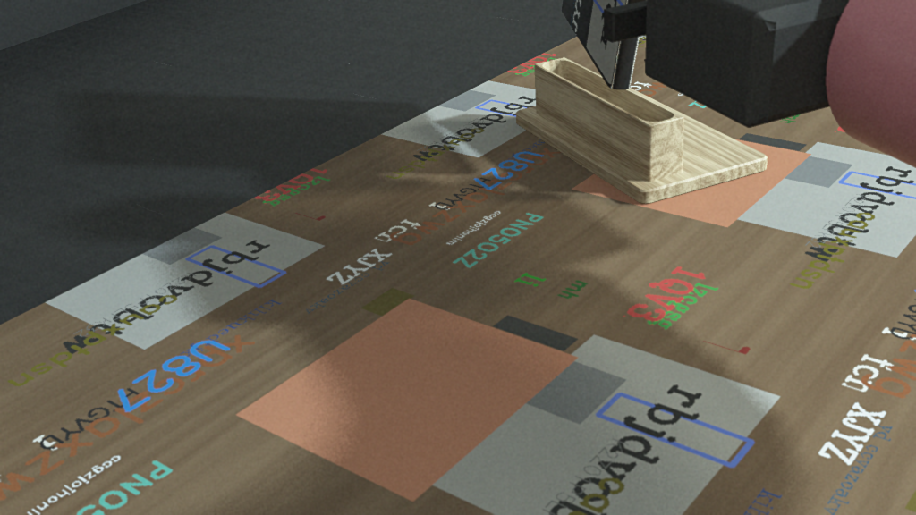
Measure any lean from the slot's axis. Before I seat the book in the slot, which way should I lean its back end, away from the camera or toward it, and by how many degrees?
Away from the camera, by 5 degrees.
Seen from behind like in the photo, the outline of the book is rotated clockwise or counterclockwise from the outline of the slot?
clockwise
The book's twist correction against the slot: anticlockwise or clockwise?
The twist correction is anticlockwise.
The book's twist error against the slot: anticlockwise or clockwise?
The twist error is clockwise.
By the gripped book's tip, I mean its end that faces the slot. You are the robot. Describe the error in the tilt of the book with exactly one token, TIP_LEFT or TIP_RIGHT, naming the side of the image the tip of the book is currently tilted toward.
TIP_LEFT
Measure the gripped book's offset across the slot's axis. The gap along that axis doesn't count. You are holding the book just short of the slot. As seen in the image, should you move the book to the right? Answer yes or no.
Yes
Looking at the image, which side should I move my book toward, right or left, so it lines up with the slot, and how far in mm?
Right, 4.2 mm
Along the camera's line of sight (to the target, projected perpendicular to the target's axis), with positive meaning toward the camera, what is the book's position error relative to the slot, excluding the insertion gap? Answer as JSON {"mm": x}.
{"mm": -12.3}
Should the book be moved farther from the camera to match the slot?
No
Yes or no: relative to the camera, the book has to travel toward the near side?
Yes
